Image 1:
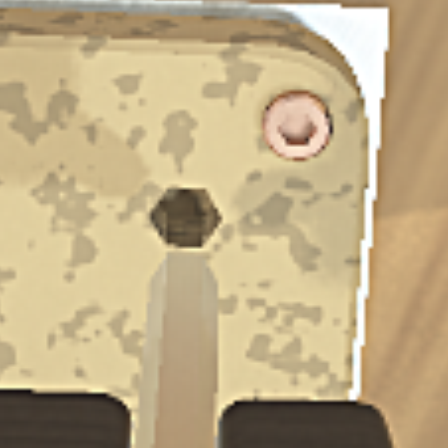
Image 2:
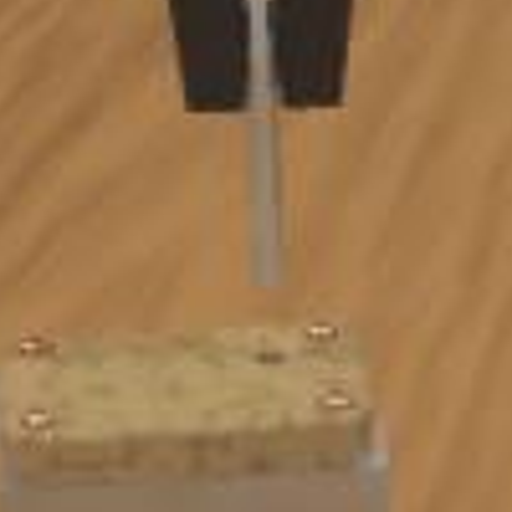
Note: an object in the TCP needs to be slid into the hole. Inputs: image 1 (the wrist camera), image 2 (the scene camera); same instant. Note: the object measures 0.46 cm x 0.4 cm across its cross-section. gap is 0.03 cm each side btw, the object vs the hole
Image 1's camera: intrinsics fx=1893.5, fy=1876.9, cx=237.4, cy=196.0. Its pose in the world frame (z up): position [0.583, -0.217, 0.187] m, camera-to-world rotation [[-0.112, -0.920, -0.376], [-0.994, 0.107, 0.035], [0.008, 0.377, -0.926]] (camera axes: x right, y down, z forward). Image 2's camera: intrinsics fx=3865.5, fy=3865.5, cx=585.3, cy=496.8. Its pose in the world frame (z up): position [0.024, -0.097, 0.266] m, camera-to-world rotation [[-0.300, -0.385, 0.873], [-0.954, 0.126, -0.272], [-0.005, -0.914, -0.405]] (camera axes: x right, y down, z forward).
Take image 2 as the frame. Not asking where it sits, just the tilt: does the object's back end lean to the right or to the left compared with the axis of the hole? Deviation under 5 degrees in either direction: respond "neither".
neither
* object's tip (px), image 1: (184, 279)
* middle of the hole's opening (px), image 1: (185, 217)
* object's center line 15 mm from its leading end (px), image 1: (178, 383)
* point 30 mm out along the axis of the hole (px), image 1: (176, 415)
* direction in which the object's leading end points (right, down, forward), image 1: [0.00, -0.38, 0.93]
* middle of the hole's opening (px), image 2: (271, 356)
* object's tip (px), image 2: (269, 285)
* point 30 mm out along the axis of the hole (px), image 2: (263, 158)
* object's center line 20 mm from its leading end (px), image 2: (263, 152)
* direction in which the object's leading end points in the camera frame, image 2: [0.01, 0.91, 0.41]
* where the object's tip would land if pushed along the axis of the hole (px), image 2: (272, 356)
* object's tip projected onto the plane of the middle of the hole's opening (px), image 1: (186, 217)

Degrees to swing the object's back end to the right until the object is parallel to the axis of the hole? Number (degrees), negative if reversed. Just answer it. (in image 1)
0
